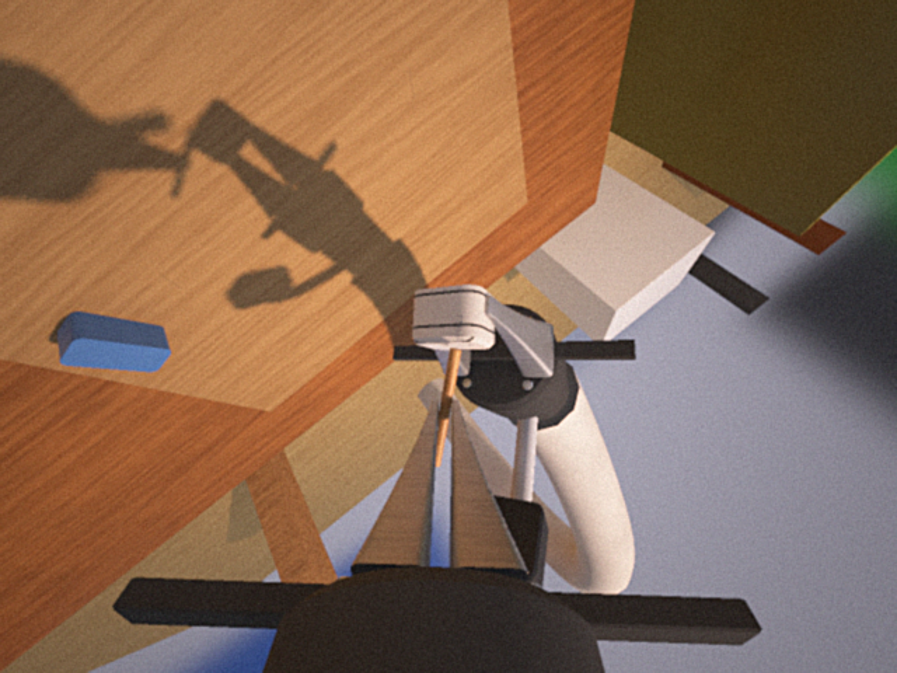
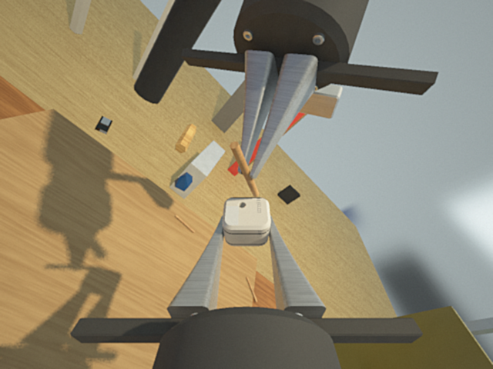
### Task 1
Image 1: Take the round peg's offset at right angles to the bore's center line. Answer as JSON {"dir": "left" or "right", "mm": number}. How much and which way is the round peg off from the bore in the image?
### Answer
{"dir": "right", "mm": 5}

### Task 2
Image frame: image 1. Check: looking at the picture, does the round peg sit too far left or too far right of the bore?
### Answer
Too far right

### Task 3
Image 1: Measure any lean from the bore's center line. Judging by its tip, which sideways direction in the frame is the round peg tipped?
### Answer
Right

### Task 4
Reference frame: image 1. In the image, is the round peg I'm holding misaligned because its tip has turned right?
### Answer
Yes

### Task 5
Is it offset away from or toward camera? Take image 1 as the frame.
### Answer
Toward

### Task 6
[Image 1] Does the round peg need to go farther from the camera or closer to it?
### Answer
Farther from the camera, by 10 mm.

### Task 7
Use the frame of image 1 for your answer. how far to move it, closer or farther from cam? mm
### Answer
farther, 10 mm

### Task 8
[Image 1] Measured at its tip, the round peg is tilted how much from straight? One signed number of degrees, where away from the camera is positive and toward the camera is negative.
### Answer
-18.3°
